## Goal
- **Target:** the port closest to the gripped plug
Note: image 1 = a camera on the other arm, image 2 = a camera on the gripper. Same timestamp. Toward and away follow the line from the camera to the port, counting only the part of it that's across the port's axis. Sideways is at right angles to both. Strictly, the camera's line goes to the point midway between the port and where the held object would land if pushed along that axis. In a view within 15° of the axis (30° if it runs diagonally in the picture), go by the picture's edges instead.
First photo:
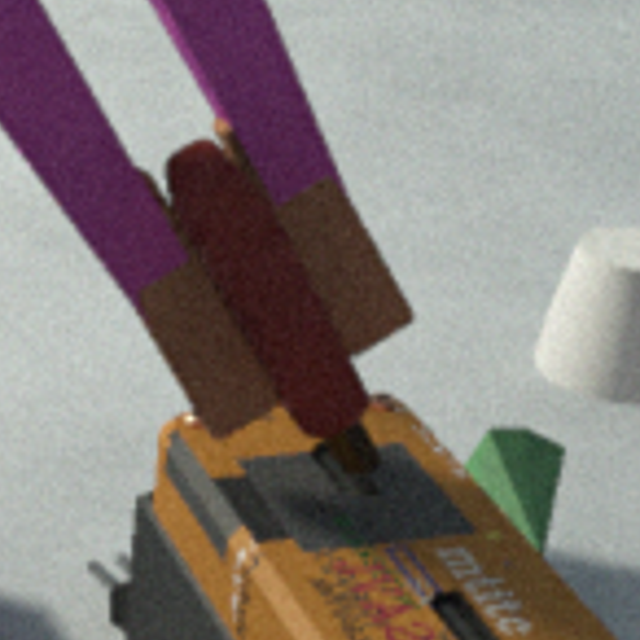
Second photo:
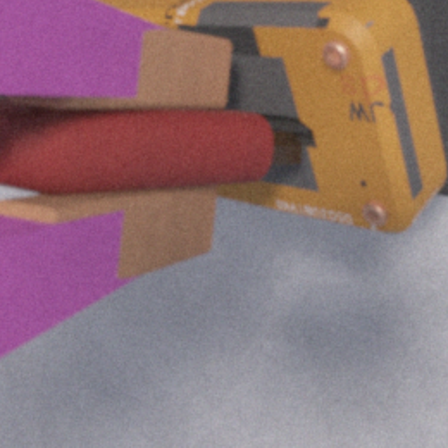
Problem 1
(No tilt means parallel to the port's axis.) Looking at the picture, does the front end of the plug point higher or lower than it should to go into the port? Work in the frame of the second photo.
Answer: lower
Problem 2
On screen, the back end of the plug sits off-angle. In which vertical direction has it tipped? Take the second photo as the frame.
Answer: Up
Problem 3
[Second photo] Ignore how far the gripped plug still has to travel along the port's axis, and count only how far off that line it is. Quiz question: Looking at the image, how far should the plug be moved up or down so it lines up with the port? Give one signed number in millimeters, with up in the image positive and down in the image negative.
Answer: +0.8 mm
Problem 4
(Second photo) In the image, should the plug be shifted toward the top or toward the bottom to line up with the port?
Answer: Toward the top
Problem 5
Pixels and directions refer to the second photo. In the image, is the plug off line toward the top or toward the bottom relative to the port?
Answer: Toward the bottom
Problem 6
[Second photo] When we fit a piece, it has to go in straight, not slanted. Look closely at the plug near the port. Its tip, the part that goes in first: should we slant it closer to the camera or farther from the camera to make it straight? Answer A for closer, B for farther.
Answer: A
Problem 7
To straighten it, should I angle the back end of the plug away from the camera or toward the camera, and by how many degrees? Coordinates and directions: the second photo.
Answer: Away from the camera, 18.5 degrees
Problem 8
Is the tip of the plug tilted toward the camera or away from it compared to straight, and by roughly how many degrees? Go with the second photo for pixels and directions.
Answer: Away from the camera, 18.5°
